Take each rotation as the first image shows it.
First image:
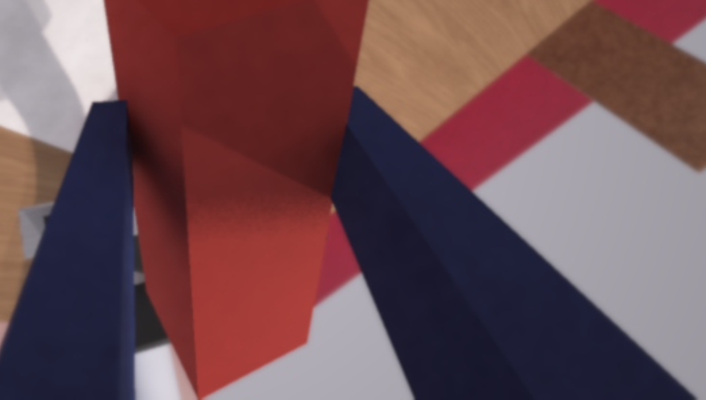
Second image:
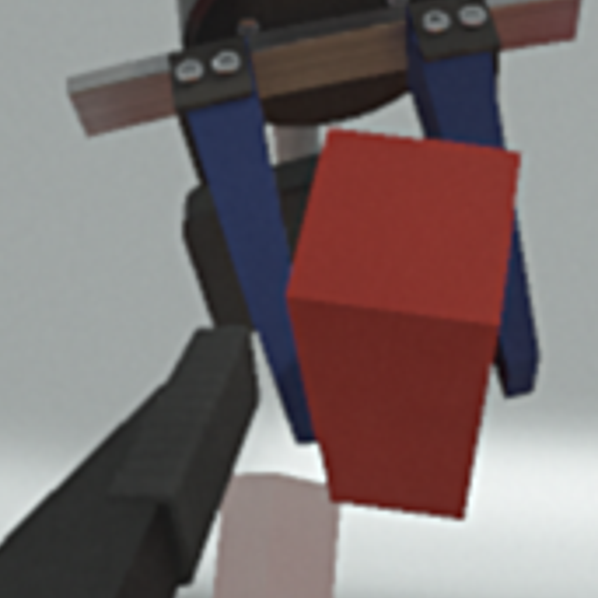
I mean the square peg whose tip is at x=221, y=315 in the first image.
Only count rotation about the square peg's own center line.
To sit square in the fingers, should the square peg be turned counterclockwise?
no
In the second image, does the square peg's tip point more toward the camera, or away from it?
toward
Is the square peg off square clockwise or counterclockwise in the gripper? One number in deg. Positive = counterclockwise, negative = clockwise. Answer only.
22
